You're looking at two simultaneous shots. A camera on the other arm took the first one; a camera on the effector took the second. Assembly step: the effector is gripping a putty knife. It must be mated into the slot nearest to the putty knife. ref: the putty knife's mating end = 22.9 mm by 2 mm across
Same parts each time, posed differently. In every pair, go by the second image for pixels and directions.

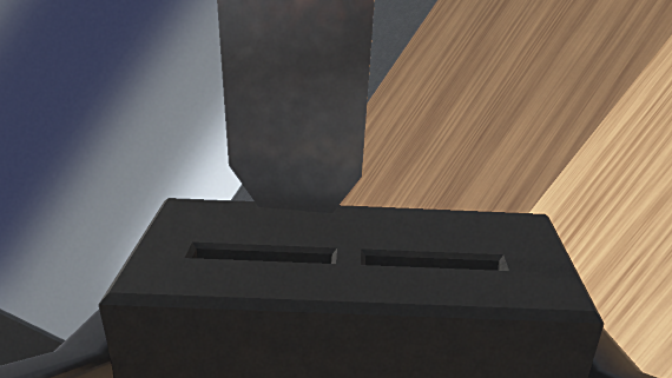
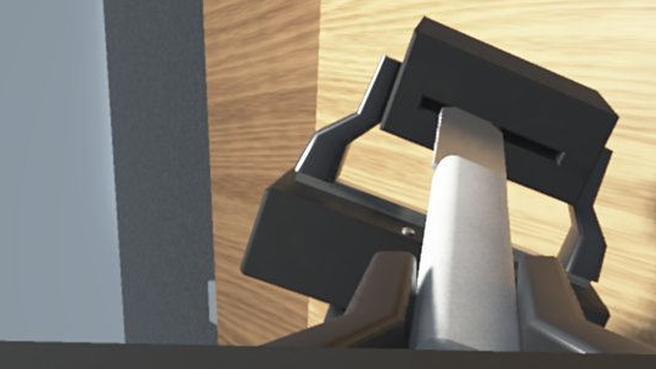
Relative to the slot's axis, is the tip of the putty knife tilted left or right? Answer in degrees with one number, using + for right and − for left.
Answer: 0

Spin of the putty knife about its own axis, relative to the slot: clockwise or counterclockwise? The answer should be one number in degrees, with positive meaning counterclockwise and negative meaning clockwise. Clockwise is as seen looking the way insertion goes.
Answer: -2

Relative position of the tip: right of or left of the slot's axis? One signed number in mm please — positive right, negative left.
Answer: +6.8

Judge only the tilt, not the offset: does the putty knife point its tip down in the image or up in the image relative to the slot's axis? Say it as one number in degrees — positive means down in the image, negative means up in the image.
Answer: -5
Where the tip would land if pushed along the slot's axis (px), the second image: [472, 111]
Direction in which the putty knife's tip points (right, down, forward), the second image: [-0.02, -0.50, 0.87]

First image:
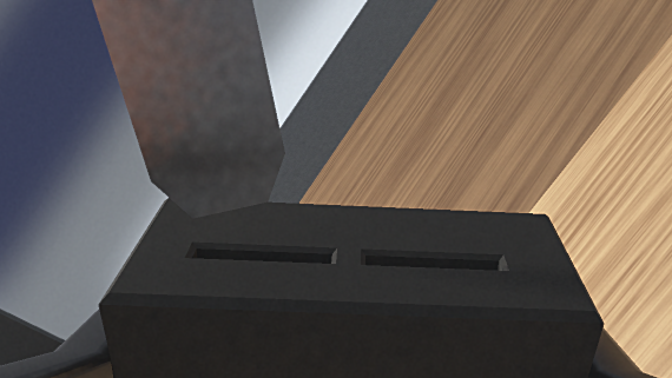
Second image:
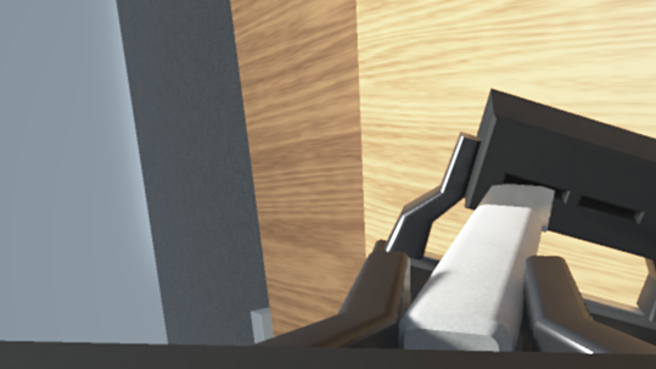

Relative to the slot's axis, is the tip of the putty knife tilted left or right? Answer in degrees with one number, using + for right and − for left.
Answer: +7

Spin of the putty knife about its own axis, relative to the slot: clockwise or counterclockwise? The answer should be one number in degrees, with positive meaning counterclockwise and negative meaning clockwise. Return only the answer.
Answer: +15

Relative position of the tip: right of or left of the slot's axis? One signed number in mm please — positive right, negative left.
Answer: -3.9

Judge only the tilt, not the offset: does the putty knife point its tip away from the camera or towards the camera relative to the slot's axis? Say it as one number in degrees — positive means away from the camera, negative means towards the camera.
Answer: +10
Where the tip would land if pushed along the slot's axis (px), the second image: [523, 180]
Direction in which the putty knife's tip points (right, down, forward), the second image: [0.14, -0.29, 0.95]
